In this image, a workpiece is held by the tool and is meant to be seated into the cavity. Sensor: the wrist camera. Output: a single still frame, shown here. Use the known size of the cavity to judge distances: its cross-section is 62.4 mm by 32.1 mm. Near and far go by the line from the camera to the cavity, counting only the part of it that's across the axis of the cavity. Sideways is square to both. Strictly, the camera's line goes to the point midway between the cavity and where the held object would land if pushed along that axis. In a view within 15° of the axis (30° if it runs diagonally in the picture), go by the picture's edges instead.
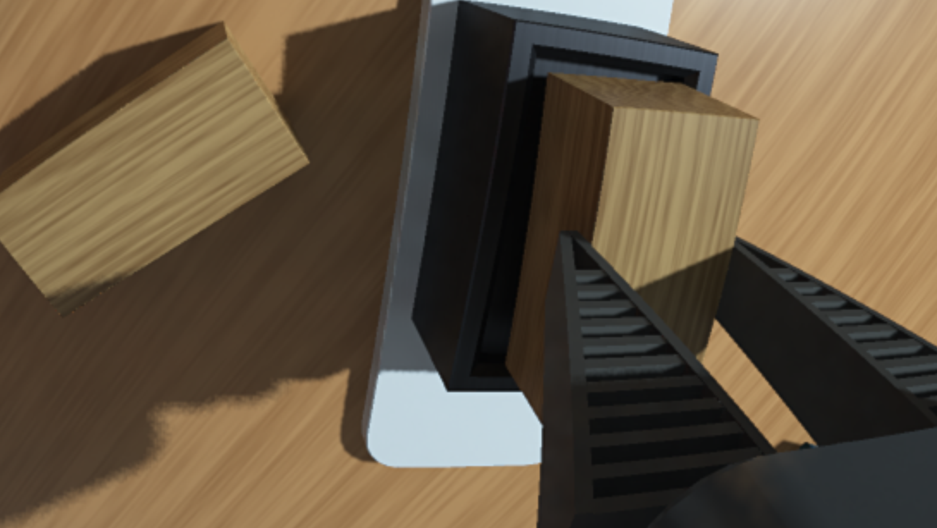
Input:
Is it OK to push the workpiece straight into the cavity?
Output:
No. Roll the workpiece 3 deg clockwise, as seen from its tail end. Then guide it straight in.
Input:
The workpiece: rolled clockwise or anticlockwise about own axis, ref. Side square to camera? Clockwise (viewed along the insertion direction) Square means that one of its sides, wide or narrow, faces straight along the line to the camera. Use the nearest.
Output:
anticlockwise
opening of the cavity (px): [587, 227]
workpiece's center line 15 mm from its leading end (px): [629, 259]
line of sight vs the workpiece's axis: 34 deg
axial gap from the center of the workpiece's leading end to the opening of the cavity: 0.3 mm
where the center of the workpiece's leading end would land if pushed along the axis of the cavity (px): [593, 227]
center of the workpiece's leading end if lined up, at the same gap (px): [588, 228]
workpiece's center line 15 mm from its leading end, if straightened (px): [629, 260]
